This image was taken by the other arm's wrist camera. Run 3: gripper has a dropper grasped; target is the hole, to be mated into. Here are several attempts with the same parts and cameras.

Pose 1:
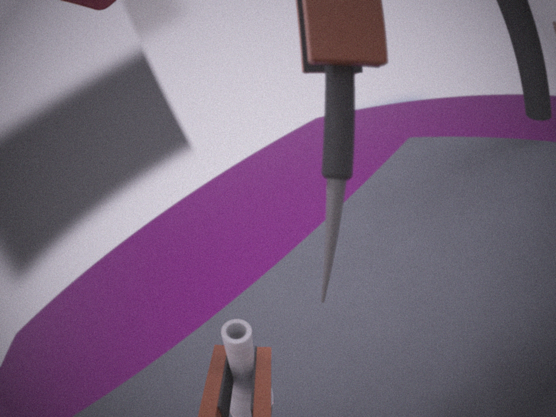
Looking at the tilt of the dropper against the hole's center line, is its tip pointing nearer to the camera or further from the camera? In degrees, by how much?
nearer, 19°
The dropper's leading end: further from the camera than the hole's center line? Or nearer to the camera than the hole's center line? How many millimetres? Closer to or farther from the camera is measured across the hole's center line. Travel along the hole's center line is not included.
further, 3.7 mm
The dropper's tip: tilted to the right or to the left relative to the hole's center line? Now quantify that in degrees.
left, 1°
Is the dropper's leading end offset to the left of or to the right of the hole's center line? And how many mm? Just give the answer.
right, 24.4 mm

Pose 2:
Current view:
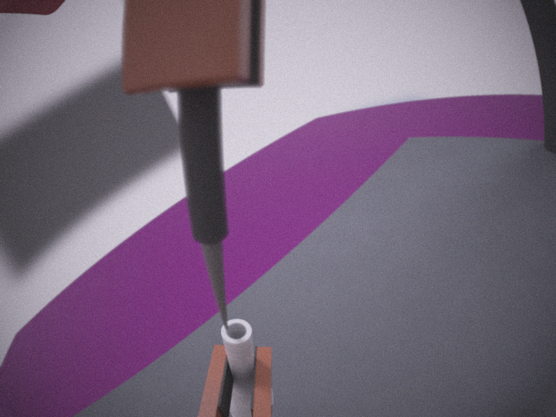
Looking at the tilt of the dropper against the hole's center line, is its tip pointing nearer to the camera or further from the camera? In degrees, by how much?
0°
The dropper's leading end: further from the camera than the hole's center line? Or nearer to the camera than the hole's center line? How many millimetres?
further, 1.0 mm
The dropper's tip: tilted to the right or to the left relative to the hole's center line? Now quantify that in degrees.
0°
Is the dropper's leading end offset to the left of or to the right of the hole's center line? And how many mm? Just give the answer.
left, 2.8 mm
